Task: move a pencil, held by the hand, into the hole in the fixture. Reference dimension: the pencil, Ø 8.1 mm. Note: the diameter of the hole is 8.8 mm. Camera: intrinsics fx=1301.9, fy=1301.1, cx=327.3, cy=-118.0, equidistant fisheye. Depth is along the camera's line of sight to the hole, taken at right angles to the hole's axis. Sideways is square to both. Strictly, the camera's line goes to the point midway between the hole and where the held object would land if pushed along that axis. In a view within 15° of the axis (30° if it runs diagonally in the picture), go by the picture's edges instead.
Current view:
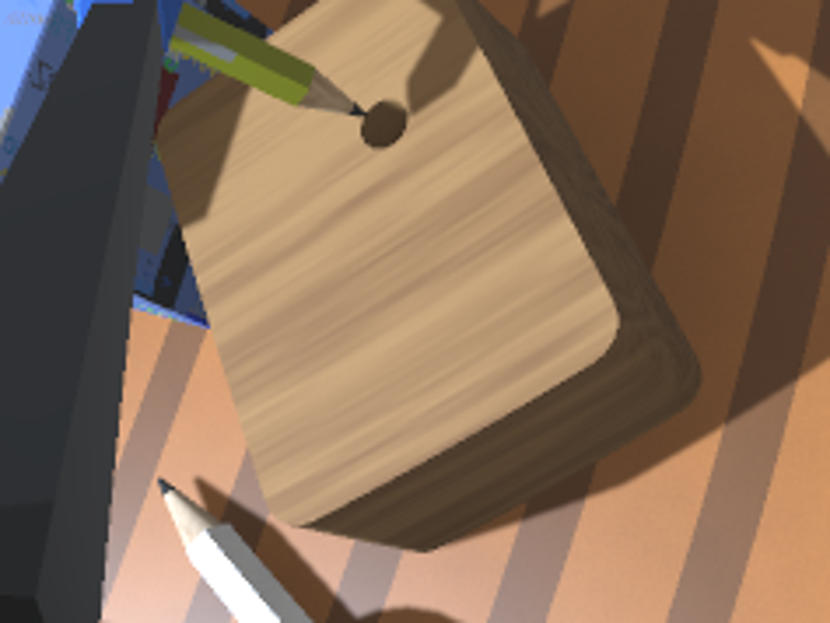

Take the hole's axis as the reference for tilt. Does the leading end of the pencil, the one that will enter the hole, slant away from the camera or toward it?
toward

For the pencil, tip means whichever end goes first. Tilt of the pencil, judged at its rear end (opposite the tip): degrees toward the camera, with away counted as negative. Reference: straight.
-29°
